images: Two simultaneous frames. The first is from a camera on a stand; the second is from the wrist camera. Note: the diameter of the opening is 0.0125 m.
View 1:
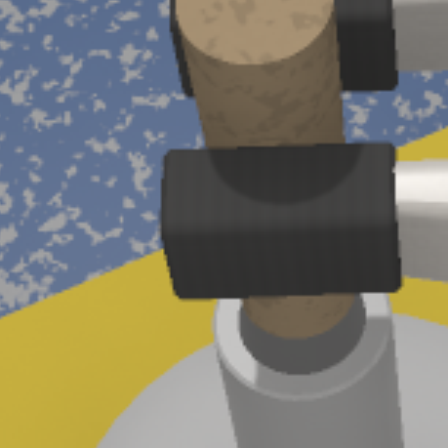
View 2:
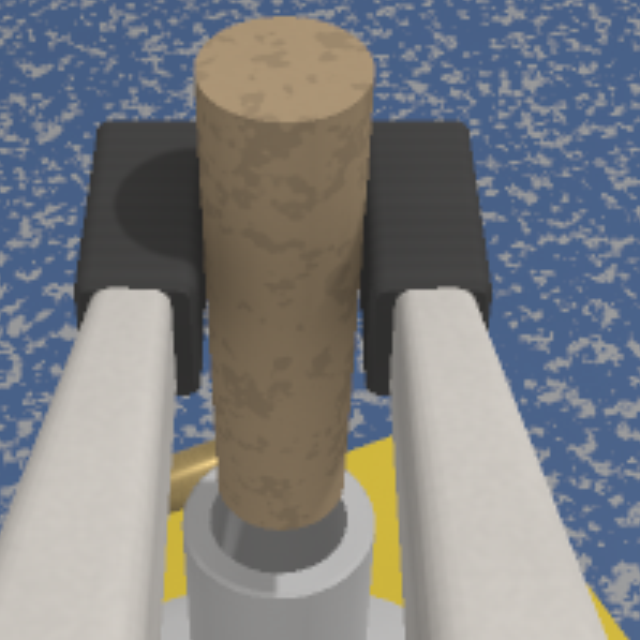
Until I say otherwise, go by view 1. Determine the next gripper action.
It's lined up and straight, so push it straight in.
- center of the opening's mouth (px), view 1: (302, 318)
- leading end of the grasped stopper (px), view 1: (297, 287)
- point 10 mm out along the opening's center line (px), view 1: (294, 265)
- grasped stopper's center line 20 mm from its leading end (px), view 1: (280, 172)
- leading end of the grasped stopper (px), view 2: (281, 480)
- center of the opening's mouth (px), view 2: (278, 518)
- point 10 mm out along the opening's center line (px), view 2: (278, 448)
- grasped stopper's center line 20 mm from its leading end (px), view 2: (282, 322)
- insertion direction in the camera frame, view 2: [0.00, 0.82, 0.58]
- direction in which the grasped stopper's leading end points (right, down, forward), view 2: [-0.01, 0.82, 0.58]
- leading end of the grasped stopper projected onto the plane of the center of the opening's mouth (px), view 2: (280, 518)
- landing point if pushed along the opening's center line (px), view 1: (302, 316)
